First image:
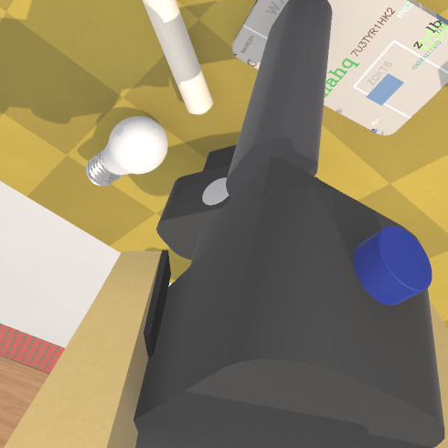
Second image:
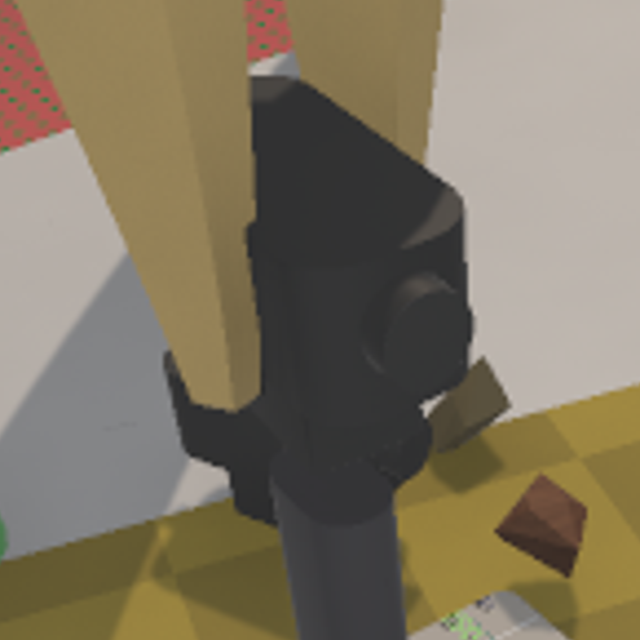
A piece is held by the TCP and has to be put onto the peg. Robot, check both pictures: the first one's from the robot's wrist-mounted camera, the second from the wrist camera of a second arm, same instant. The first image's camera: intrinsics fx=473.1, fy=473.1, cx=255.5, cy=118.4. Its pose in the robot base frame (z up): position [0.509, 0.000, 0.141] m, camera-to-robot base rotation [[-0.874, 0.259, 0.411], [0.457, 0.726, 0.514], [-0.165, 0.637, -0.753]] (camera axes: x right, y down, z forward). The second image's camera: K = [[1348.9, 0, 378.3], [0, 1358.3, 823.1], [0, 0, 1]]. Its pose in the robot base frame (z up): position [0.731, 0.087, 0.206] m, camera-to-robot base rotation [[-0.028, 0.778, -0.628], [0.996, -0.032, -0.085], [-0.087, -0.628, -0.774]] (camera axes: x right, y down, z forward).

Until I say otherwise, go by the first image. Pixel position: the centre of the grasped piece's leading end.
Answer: (275, 218)

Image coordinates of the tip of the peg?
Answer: (269, 177)

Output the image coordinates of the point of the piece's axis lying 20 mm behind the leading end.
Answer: (259, 315)

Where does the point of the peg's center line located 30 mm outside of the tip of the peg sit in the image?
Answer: (244, 308)

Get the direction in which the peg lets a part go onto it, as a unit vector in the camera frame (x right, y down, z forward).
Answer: [0.17, -0.64, 0.75]

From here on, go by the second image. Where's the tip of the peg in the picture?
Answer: (330, 480)

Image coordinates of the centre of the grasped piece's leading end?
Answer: (325, 409)

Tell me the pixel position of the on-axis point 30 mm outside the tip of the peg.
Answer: (306, 308)

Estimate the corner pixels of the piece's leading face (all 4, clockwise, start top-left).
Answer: (229, 387), (335, 345), (427, 432), (315, 479)

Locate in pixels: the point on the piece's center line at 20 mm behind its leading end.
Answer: (309, 289)

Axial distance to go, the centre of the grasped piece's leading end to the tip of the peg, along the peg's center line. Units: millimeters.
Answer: 11 mm

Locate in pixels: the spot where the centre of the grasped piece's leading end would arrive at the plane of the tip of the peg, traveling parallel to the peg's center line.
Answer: (334, 469)

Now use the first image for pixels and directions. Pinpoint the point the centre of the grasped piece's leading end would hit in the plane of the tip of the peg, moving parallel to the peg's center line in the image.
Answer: (282, 176)

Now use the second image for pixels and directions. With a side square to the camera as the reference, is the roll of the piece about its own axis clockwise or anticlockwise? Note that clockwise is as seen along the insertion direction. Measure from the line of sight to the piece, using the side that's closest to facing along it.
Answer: Anticlockwise

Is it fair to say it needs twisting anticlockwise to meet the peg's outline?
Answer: Yes

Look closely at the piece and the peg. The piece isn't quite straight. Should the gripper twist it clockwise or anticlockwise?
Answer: anticlockwise

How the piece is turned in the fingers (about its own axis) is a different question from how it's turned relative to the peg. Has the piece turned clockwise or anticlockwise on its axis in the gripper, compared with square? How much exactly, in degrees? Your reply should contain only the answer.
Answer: 30 degrees clockwise

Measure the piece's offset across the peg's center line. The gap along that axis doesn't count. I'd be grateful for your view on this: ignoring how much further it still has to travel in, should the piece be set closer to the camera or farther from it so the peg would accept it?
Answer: closer

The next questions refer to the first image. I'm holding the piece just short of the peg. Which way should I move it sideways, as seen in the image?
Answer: Left.

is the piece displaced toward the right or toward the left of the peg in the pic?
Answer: toward the right
